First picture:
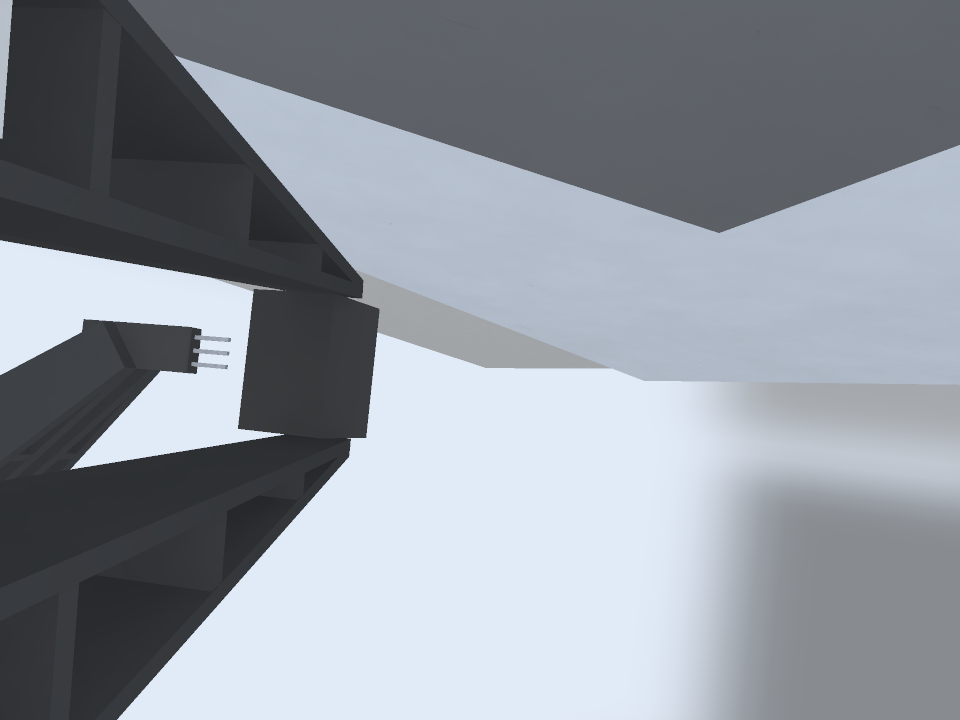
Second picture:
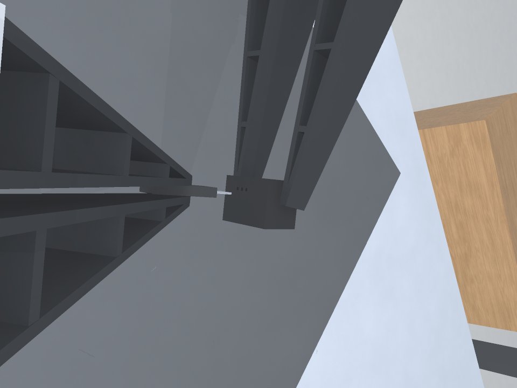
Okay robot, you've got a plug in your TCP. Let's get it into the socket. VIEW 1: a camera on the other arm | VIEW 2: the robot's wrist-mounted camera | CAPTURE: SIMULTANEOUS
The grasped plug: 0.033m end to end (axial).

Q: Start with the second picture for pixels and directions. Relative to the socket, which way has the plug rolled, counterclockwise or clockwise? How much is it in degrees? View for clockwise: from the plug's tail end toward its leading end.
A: 0°
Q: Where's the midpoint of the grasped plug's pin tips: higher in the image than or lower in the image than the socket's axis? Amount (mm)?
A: Lower, 1.8 mm
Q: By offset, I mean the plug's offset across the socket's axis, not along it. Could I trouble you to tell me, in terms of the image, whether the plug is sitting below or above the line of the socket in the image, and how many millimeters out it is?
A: Below, 1.8 mm
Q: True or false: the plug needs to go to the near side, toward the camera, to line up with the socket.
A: False
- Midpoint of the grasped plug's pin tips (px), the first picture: (228, 353)
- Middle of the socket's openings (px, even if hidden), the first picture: (262, 347)
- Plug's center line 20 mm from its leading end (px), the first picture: (139, 346)
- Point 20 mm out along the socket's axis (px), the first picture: (170, 340)
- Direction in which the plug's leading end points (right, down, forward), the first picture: [0.95, 0.07, -0.31]
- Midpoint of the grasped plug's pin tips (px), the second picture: (226, 192)
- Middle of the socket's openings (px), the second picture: (241, 189)
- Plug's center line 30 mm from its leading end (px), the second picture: (153, 187)
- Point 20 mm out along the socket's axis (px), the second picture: (198, 185)
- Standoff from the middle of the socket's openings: 8.4 mm
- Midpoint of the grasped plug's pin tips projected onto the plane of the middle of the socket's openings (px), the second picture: (243, 194)
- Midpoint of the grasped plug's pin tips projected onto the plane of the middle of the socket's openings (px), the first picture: (267, 356)
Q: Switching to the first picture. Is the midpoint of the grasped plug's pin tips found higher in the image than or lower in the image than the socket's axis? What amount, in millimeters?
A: Lower, 1.6 mm
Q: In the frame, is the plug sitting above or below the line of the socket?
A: Below
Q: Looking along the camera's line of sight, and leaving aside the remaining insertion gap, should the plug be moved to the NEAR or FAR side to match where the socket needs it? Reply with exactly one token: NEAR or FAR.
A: NEAR
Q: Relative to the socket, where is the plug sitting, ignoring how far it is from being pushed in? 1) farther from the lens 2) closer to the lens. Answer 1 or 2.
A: 1
